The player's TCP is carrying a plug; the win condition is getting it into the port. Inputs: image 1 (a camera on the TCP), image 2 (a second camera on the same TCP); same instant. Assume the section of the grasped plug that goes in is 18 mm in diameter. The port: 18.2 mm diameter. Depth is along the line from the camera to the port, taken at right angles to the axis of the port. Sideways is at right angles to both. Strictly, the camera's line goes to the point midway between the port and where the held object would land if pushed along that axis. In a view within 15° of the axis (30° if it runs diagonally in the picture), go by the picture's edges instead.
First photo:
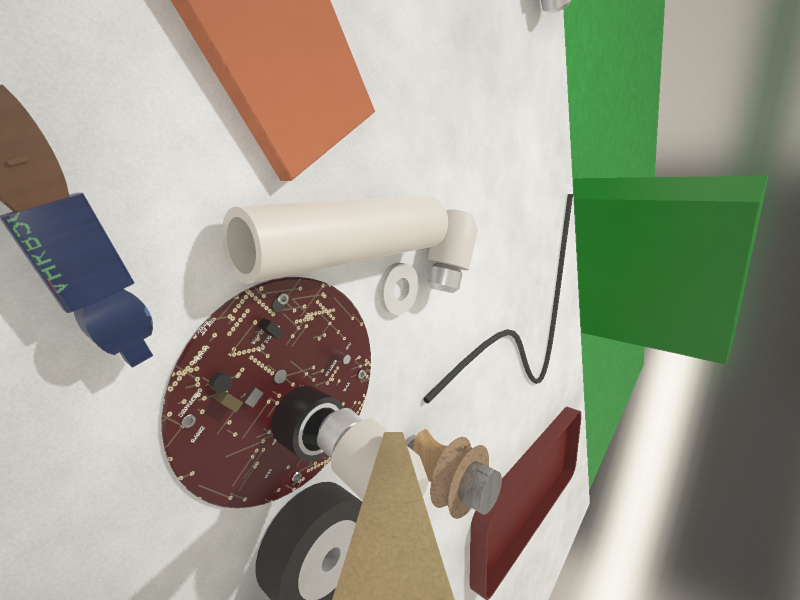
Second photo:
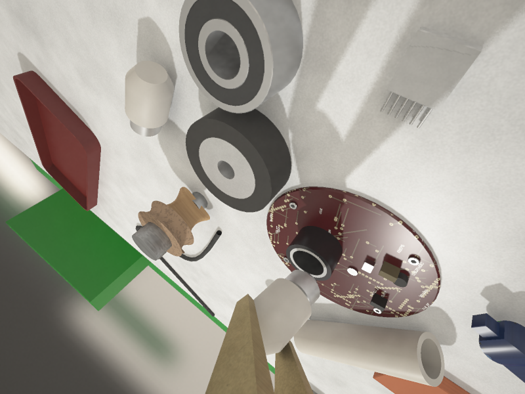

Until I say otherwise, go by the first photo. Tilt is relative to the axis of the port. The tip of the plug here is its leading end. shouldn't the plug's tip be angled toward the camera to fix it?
no

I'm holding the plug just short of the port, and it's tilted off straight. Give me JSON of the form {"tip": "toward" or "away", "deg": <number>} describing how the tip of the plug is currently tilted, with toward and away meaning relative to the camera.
{"tip": "toward", "deg": 9}

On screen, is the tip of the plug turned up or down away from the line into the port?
up

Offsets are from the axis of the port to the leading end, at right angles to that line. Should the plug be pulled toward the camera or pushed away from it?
pushed

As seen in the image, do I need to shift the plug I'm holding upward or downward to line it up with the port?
downward

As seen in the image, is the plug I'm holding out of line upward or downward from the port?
upward
